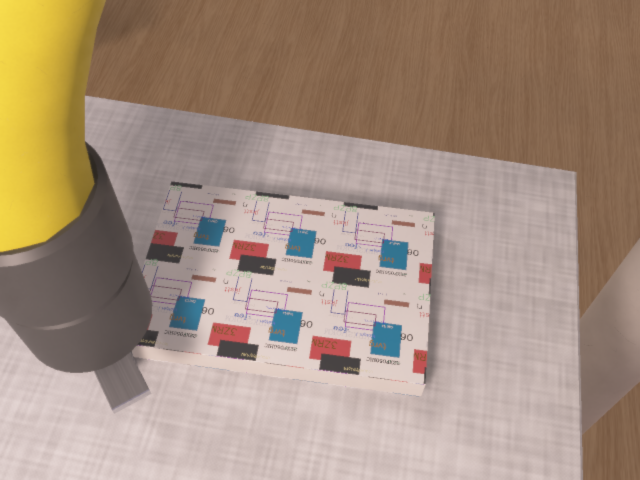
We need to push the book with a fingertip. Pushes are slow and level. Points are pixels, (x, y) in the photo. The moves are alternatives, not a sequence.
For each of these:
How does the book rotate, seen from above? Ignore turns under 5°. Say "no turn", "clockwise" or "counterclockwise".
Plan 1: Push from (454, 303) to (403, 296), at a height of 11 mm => no turn
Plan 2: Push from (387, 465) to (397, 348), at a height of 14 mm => counterclockwise
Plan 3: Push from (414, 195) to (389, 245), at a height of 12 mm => clockwise
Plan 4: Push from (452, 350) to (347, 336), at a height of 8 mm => clockwise
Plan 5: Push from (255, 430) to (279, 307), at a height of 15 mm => no turn
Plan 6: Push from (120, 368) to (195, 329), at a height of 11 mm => clockwise
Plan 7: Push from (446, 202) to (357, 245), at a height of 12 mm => clockwise
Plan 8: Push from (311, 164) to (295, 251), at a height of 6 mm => no turn
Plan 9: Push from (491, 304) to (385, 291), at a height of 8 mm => no turn
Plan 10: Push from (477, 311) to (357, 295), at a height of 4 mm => no turn
